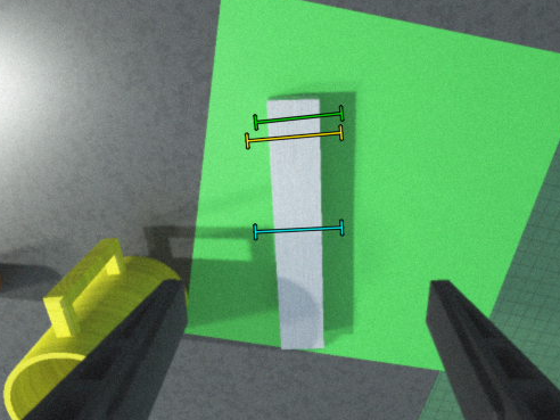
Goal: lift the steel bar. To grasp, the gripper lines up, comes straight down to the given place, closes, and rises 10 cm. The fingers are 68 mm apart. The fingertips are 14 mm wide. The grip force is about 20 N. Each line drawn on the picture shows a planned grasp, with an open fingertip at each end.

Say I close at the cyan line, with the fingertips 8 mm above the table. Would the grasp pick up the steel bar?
Yes.
